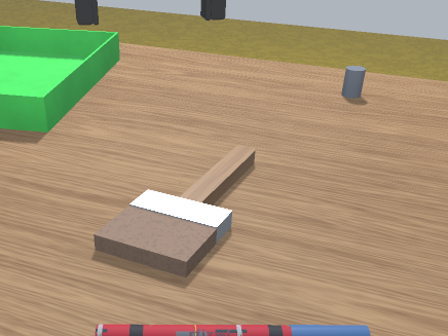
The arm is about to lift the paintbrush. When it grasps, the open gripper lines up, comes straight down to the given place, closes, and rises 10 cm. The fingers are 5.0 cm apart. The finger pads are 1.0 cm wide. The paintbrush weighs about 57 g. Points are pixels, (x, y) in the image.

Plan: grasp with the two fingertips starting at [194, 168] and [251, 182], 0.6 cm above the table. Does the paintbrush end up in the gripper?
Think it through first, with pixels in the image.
Way in: clear.
The fingers overlap it by 0.6 cm from their tips.
Width at the pads: 1.7 cm
Once gripped, the pads press on it head-on.
Weight: about 57 g
Center of mass: [185, 210], 6.6 cm horizontally from the middle of where it's gripped
The pads can hold that.
Answer: Yes
